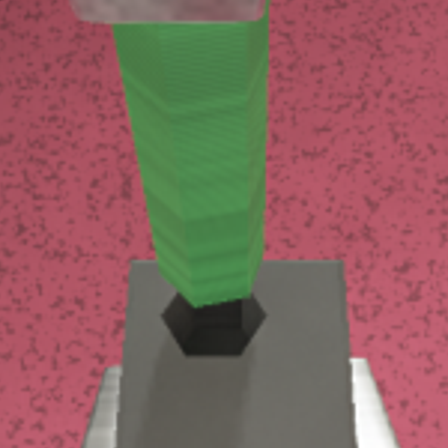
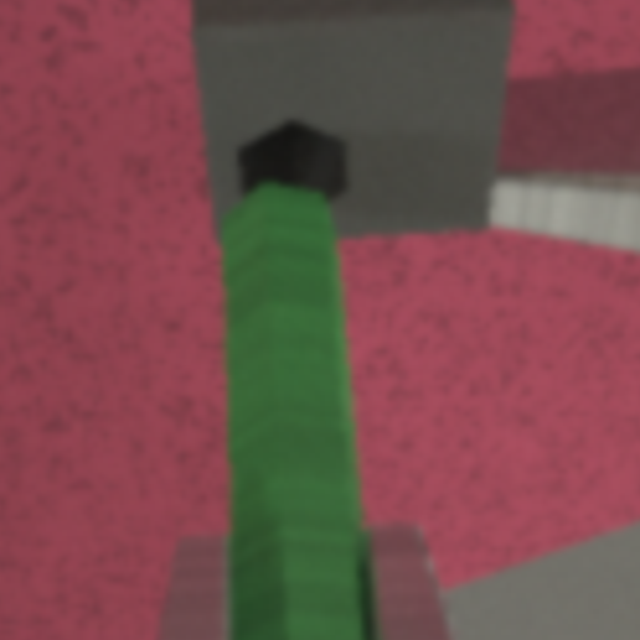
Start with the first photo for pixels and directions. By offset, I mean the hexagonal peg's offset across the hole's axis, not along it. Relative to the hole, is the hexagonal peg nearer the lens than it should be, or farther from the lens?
Farther

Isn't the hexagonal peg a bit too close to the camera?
No

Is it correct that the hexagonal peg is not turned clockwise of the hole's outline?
Yes

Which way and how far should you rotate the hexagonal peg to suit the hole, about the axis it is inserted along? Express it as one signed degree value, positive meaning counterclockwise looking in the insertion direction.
-13°
